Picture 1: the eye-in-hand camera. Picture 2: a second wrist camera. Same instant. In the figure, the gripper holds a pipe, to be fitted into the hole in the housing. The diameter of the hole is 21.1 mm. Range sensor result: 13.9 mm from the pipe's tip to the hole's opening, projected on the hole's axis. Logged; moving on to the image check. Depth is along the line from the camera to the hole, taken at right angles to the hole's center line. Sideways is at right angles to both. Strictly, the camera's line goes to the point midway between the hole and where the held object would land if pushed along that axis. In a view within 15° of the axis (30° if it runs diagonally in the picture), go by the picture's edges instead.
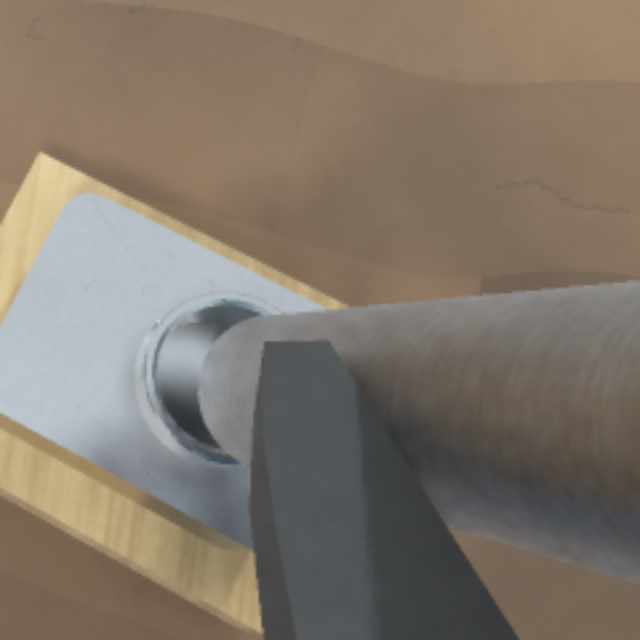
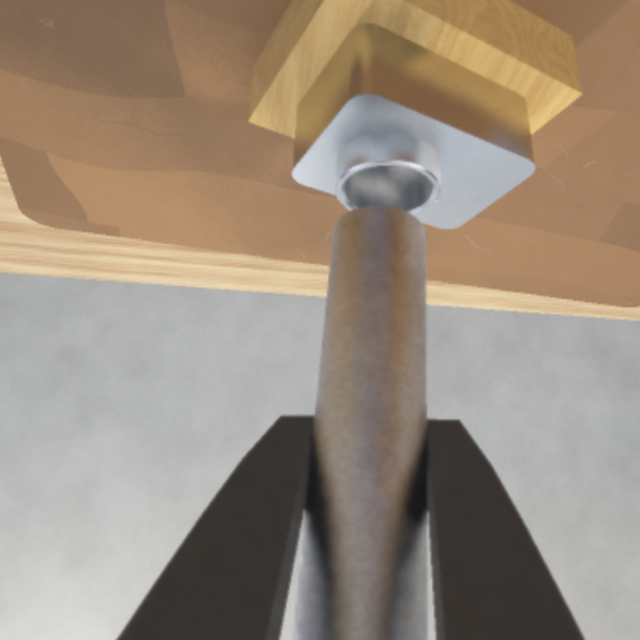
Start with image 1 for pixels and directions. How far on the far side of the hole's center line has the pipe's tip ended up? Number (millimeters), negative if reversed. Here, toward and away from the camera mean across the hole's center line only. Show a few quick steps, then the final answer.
Image 1: tip at (275, 393), hole at (231, 376)
Image 2: tip at (379, 235), hole at (388, 193)
Let g be the gap along the axis, d the offset away from image 1's camera, and s the offset downward in image 1
s ≈ 4.5 mm
In image 1 it looks 3.9 mm out along the axis: 0.27 g + 0.96 d - 0.04 s = 3.9
In image 2 it looks 9.3 mm out along the axis: 0.83 g + 0.2 d - 0.52 s = 9.3
Solving: g = 13.9 mm, d = 0.3 mm
Final answer: +0.3

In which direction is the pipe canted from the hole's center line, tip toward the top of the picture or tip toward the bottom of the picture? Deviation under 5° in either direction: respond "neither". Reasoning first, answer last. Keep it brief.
Tip at (275, 393)
50 mm back along its center line: (456, 411)
If it were straight, that would be at (425, 333)
The difference has a component of 84.4 px toward the bottom of the picture
At about 11.46 px/mm, that's 84.4 / 11.46 = 7.4 mm
Its back end leans asin(7.4 / 50) = 9° that way, so its tip points toward the top of the picture
Final answer: Up

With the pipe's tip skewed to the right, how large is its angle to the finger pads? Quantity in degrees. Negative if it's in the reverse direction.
0

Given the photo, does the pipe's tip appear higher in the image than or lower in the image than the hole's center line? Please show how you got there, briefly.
Tip at (275, 393), hole at (231, 376)
Gap along the axis ≈ 13.9 mm
Pushed straight in, it lands at (248, 403)
Its miss has a component of 32.6 px toward the bottom of the picture
Scale that way ≈ 7.23 px/mm
Offset = 32.6 / 7.23 = 4.5 mm
Final answer: Lower
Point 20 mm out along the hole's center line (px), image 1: (269, 356)
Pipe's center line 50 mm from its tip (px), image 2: (369, 457)
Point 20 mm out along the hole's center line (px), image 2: (388, 268)
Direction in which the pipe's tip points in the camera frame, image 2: [0.01, -0.83, 0.56]
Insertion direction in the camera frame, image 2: [-0.02, -0.90, 0.44]
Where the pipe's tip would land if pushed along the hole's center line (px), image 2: (379, 183)

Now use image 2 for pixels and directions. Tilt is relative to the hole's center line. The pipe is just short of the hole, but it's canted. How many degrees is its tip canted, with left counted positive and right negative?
-2°
